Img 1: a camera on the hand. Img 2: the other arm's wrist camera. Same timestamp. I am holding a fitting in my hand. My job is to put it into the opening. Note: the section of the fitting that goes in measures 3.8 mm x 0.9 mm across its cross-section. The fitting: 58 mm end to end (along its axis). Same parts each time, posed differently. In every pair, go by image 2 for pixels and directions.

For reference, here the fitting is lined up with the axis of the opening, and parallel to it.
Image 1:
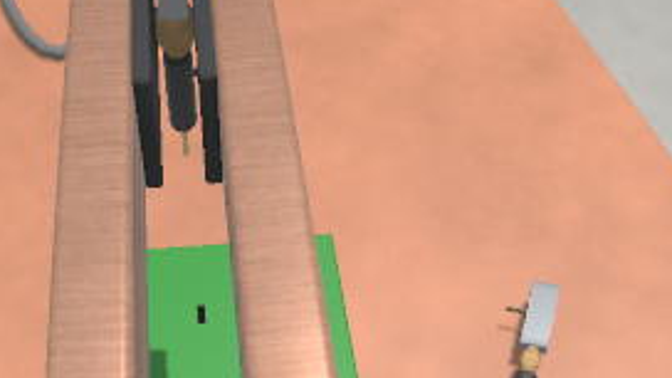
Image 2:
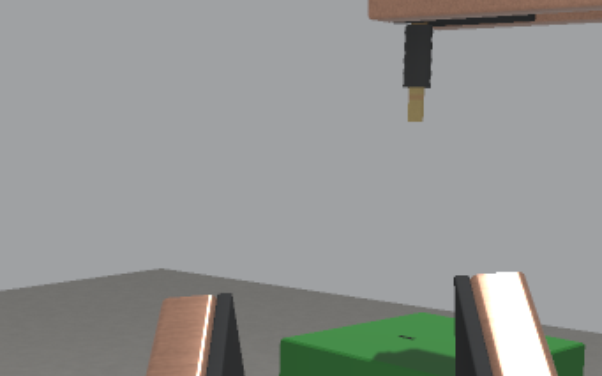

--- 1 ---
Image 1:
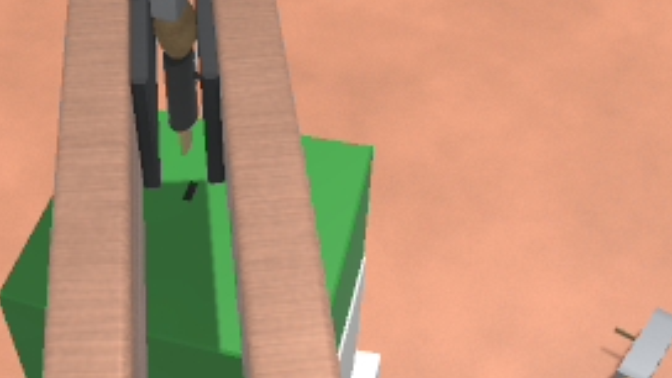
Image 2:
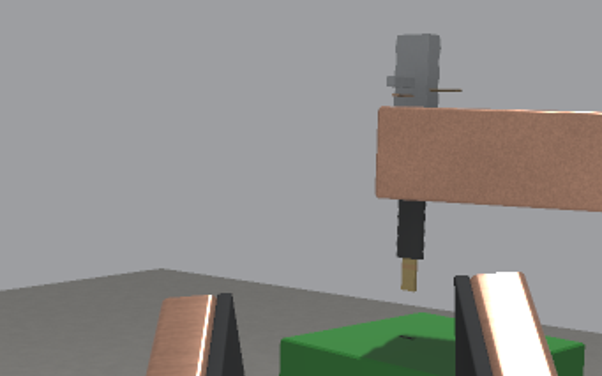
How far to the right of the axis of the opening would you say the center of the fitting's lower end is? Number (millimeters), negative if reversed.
0.0
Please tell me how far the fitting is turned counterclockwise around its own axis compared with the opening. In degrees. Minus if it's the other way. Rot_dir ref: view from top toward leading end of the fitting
0.0
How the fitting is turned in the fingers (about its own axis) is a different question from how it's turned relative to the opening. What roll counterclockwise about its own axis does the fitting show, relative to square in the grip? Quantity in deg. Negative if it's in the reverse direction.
-20.4
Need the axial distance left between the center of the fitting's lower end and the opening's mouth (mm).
10.8 mm
